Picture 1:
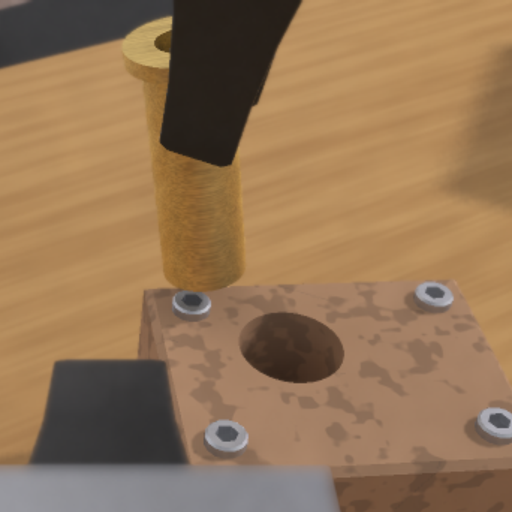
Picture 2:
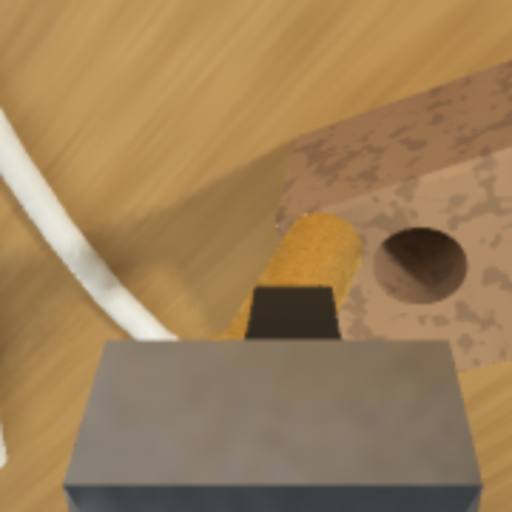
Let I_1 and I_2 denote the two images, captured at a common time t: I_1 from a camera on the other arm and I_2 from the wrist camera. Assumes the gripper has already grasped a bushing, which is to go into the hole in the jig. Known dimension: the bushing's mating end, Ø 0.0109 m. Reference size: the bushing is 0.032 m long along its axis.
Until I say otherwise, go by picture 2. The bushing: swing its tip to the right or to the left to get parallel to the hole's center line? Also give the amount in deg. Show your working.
Tip at x=324, y=246
10 mm back along its center line: x=303, y=286
If it were straight, that would be at x=317, y=289
The difference has a component of 14.6 px to the left
At about 7.76 px/mm, that's 14.6 / 7.76 = 1.9 mm
Its rear end leans asin(1.9 / 10) = 11° that way, so its tip points to the right
So: left, 11°
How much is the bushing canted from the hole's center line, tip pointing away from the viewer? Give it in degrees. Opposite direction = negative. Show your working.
Tip at x=324, y=246
10 mm back along its center line: x=303, y=286
If it were straight, that would be at x=317, y=289
The difference has a component of 0.8 px toward the viewer
At about 6.27 px/mm, that's 0.8 / 6.27 = 0.1 mm
Its rear end leans asin(0.1 / 10) = 1° that way, so its tip points away from the viewer
So: 1
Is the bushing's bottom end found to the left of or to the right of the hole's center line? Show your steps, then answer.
Tip at x=324, y=246, hole at x=419, y=267
Gap along the axis ≈ 4.9 mm
Pushed straight in, it lands at x=327, y=228
Its miss has a component of 94.8 px to the left
Scale that way ≈ 6.96 px/mm
Offset = 94.8 / 6.96 = 13.6 mm
So: left
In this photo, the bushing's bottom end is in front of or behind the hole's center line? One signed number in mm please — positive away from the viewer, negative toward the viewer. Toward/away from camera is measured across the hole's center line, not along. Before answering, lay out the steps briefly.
Picture 2: tip at x=324, y=246, hole at x=419, y=267
Picture 1: tip at x=204, y=267, hole at x=291, y=346
Let g be the gap along the axis, d the offset away from picture 2's camera, and s the offset to the right in picture 2
s ≈ -13.6 mm
In picture 2 it looks -3.0 mm out along the axis: 0.57 g + 0.82 d + 0.08 s = -3.0
In picture 1 it looks 7.8 mm out along the axis: 0.76 g - 0.65 d - 0.03 s = 7.8
Solving: g = 4.8 mm, d = -5.7 mm
So: -5.7
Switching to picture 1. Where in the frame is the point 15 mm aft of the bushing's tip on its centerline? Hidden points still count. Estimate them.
x=196, y=168
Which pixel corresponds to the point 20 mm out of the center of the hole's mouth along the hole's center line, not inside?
x=318, y=220
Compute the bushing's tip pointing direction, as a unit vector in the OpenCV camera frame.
[0.12, 0.78, 0.62]
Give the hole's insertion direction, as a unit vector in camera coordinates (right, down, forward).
[-0.06, 0.73, 0.68]
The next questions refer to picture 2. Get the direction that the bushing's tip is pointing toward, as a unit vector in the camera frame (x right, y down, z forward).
[0.30, -0.53, 0.79]
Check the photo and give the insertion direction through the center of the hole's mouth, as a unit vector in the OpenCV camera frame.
[0.12, -0.56, 0.82]
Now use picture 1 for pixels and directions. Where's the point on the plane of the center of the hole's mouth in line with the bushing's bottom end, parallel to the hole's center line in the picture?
x=200, y=296
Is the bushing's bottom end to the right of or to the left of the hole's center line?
left
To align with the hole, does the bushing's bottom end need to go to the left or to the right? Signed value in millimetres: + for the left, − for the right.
-12.9
